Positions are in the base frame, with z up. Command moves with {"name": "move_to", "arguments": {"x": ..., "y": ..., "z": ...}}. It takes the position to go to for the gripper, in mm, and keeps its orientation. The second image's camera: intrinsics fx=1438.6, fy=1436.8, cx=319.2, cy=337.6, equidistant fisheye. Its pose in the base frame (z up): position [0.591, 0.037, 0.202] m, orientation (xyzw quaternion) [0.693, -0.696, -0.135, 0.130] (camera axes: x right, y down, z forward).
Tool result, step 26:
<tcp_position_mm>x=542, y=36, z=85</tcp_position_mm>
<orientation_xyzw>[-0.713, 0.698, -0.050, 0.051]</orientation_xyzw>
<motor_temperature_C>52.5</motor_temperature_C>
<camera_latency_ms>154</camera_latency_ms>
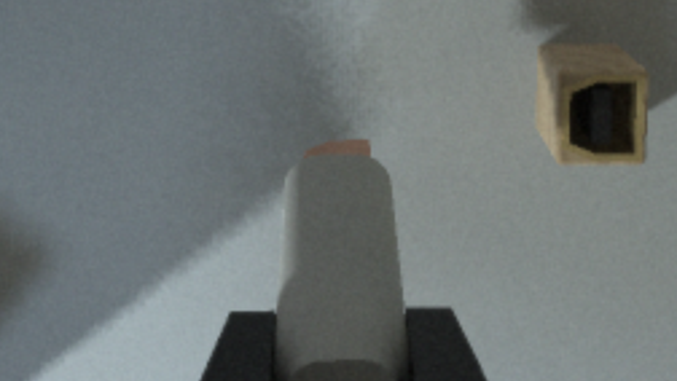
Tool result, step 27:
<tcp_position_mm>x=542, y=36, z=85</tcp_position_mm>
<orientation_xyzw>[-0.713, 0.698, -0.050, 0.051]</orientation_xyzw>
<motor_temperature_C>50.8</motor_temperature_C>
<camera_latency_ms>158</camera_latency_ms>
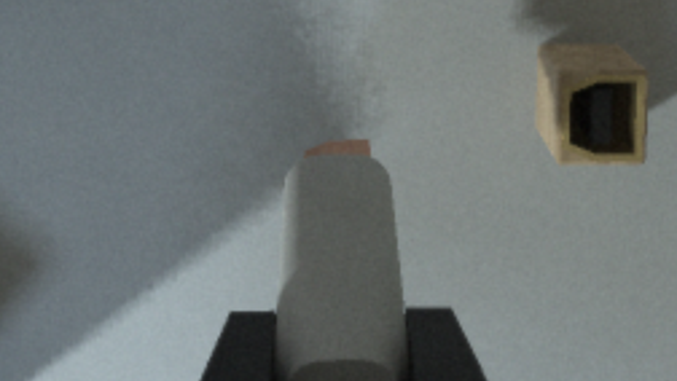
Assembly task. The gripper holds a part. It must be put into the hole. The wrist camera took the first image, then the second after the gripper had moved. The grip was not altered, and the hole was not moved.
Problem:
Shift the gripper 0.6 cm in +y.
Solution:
{"name": "move_to", "arguments": {"x": 542, "y": 42, "z": 85}}
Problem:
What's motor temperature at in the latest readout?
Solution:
50.8 C
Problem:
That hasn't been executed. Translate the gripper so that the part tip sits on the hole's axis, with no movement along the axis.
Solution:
{"name": "move_to", "arguments": {"x": 548, "y": 6, "z": 85}}
